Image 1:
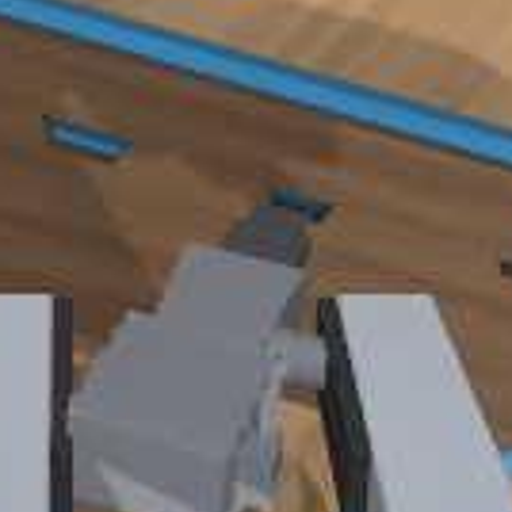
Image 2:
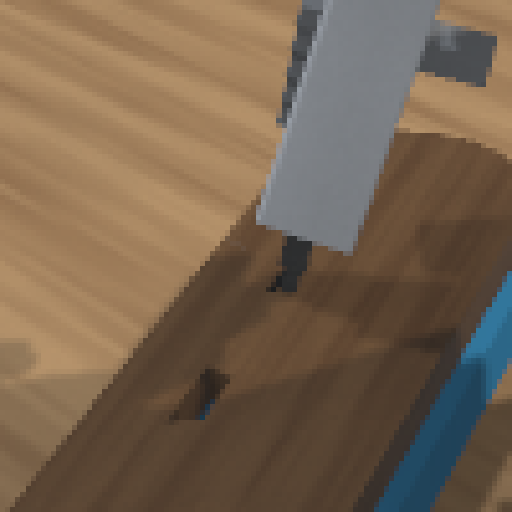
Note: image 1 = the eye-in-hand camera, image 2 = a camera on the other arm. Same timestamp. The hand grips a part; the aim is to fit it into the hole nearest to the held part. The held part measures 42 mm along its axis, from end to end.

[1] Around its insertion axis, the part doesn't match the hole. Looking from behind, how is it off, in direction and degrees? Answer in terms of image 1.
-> Counter-clockwise by 10°
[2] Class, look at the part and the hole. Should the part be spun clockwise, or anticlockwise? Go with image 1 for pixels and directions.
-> clockwise
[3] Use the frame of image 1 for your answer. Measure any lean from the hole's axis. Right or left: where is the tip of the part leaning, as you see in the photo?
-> right
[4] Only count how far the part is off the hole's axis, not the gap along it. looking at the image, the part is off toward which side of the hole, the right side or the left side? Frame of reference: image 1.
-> the left side
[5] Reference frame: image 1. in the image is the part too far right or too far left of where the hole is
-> too far left
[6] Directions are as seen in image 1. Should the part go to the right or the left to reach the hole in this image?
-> The right
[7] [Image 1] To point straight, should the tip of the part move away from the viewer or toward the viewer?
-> away
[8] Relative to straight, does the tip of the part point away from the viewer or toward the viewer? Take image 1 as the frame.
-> toward
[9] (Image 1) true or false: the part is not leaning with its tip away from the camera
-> true
